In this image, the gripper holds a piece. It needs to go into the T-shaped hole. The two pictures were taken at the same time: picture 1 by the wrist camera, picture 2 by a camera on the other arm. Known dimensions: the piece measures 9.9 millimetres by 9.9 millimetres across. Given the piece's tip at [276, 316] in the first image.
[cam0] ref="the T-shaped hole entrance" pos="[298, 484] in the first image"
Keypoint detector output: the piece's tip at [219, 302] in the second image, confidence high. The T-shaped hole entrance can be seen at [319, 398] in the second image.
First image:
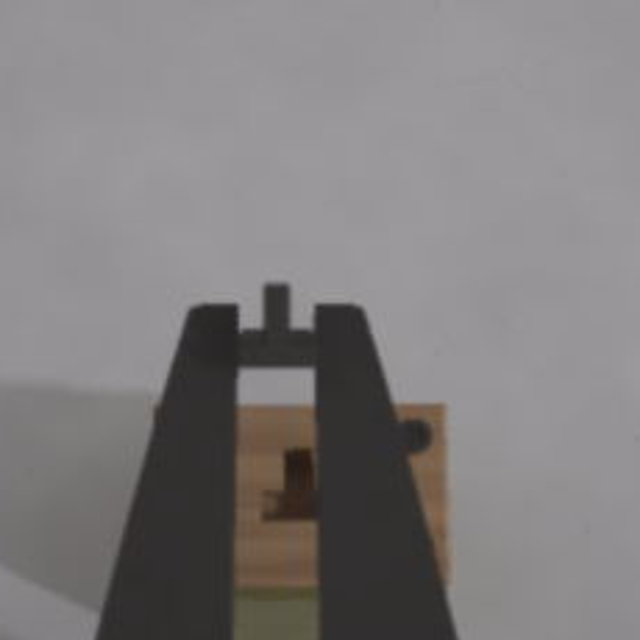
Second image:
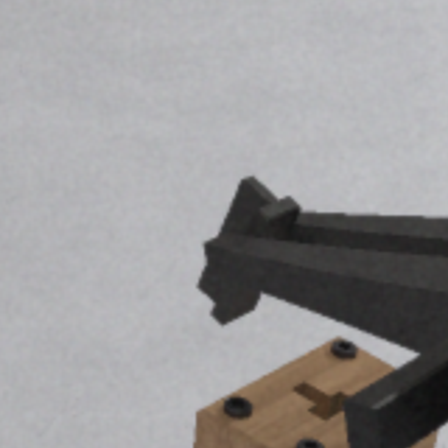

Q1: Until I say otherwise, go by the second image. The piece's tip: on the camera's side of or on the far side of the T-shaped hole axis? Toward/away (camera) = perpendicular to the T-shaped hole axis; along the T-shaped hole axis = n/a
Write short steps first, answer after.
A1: Tip at [219, 302], T-shaped hole at [319, 398]
Gap along the axis ≈ 10.9 mm
Pushed straight in, it lands at [215, 349]
Its miss has a component of 28.8 px away from the camera
Scale that way ≈ 2.66 px/mm
Offset = 28.8 / 2.66 = 10.8 mm
Answer: Far side
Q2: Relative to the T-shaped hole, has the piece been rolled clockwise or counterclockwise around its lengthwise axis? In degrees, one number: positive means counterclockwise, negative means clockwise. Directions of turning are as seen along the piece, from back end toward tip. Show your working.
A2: Across its tip, its midline runs from [202, 286] to [236, 318]
Matched to the T-shaped hole, that would run from [202, 286] to [236, 318]
So it's rolled about 0°
Answer: 0
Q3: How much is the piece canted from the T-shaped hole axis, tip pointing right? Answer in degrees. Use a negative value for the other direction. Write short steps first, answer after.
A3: Tip at [219, 302]
20 mm back along its center line: [252, 228]
If it were straight, that would be at [228, 209]
The difference has a component of 26.2 px right
At about 5.48 px/mm, that's 26.2 / 5.48 = 4.8 mm
Its back end leans asin(4.8 / 20) = 14° that way, so its tip points left
Answer: -14
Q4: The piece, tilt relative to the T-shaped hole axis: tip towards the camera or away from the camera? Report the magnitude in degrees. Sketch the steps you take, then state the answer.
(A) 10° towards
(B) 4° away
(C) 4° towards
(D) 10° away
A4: If it were straight, the piece would be seen about 60° from end-on
It's seen about 50° from end-on
Its back end leans 60 - 50 = 10° towards the camera, so its tip points away from the camera
Answer: D
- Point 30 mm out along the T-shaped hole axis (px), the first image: [305, 464]
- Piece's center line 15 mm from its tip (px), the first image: [276, 321]
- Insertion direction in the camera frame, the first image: [-0.01, 0.29, 0.96]
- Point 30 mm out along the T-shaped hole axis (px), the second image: [340, 265]
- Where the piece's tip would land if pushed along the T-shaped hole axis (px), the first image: [276, 333]
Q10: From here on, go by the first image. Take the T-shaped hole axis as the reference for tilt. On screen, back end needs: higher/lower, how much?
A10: Higher, 17°
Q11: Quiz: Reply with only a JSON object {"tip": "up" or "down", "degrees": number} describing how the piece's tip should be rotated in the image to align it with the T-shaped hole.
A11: {"tip": "down", "degrees": 17}
